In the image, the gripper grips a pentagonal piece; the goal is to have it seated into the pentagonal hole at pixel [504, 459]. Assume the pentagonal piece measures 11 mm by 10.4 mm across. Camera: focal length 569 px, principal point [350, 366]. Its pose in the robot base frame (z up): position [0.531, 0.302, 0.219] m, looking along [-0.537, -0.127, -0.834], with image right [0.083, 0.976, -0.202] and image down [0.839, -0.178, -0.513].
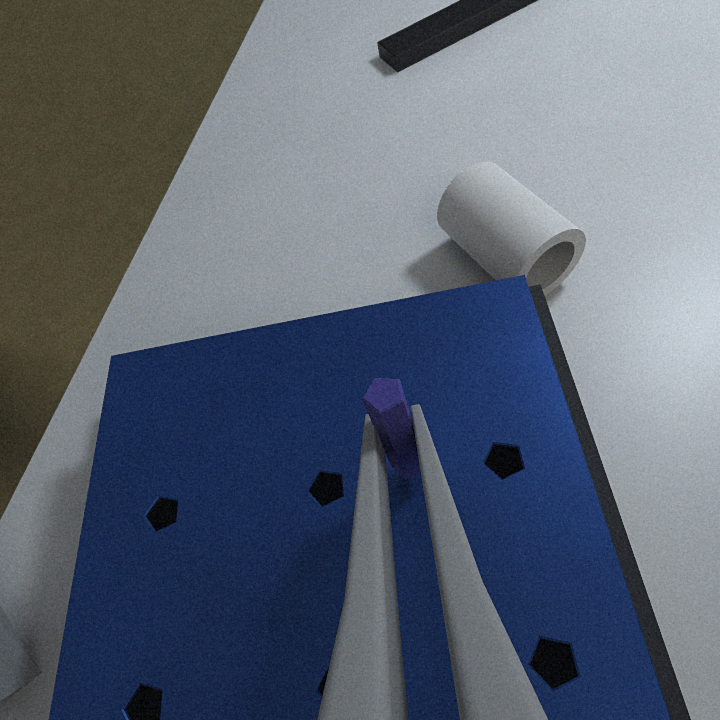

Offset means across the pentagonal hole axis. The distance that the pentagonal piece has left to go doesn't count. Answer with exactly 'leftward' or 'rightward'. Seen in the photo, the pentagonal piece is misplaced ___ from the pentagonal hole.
leftward

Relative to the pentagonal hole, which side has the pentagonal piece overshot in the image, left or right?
Left

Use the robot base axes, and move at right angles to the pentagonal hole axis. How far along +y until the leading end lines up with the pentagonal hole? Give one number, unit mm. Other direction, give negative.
29.4

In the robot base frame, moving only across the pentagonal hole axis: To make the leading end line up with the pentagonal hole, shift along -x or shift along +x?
+x

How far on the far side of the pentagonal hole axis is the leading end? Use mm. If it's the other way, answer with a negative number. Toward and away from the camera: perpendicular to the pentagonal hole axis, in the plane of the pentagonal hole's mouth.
-0.7

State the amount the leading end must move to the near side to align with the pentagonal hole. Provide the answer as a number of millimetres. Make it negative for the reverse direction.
-0.7

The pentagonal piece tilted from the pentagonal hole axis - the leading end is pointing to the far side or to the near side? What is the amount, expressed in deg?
near side, 2.5°

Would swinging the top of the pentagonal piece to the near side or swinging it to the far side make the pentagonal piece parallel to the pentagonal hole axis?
near side

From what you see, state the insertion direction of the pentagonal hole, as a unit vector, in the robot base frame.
[0.00, 0.00, -1.00]

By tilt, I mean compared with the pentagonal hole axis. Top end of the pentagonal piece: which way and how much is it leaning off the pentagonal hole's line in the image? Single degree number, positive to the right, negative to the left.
-1.9°

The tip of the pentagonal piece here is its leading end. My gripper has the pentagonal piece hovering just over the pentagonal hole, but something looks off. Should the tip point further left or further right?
Further left.

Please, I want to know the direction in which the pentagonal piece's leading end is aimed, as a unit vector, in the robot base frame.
[0.05, 0.03, -1.00]

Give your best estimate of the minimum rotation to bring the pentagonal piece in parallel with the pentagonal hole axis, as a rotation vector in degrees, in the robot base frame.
[-2, 3, 0]
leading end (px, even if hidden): [409, 463]
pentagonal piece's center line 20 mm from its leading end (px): [398, 434]
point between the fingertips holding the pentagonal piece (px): [397, 429]
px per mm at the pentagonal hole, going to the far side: 3.0
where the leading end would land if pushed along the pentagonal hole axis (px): [411, 470]
